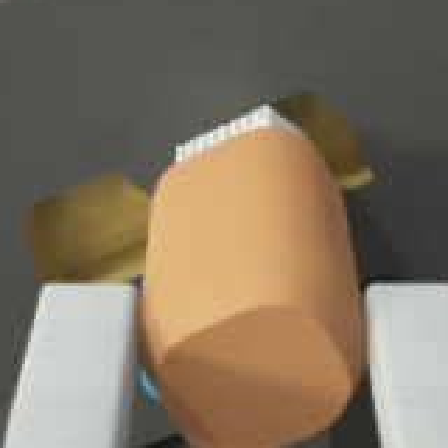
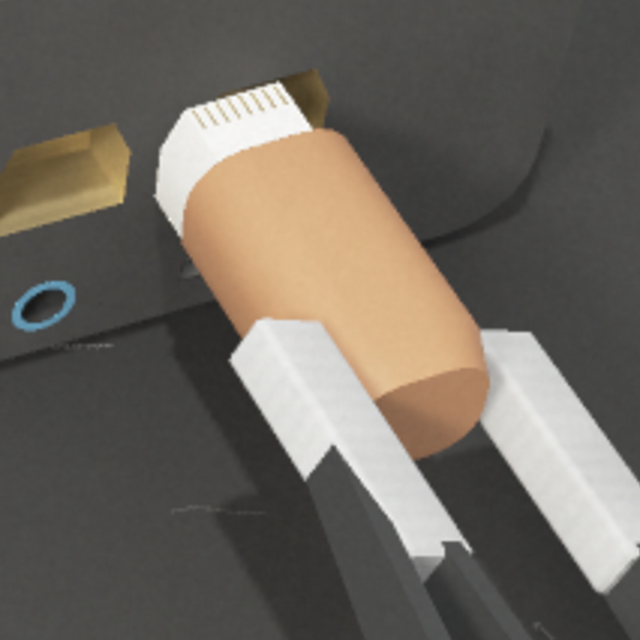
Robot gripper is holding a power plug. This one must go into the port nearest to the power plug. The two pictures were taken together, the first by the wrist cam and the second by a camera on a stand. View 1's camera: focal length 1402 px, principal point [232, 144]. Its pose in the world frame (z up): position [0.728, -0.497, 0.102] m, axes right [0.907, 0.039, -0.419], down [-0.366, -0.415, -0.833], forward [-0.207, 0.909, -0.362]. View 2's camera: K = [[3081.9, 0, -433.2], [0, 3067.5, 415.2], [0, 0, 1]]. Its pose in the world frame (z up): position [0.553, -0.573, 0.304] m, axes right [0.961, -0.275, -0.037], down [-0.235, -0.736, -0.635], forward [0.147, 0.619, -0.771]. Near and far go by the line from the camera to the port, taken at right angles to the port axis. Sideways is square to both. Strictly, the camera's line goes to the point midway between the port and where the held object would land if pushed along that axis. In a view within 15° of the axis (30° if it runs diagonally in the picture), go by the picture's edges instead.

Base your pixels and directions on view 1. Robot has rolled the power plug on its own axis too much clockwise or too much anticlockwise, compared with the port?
anticlockwise

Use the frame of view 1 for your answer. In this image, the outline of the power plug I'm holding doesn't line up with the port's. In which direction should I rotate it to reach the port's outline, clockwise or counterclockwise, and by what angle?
Clockwise, 2°.

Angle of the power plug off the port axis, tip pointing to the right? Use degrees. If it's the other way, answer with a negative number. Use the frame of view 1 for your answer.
0
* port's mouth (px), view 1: [284, 158]
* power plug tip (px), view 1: [248, 172]
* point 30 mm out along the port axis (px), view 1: [293, 274]
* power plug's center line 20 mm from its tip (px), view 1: [249, 247]
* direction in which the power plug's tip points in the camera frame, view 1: [0.00, -0.40, 0.92]
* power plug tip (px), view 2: [225, 136]
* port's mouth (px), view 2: [259, 124]
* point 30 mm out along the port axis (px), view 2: [377, 297]
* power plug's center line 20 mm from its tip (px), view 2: [302, 249]
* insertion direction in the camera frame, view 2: [-0.32, -0.72, 0.61]
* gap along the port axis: 1 mm
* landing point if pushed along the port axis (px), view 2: [223, 133]
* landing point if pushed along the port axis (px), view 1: [247, 171]
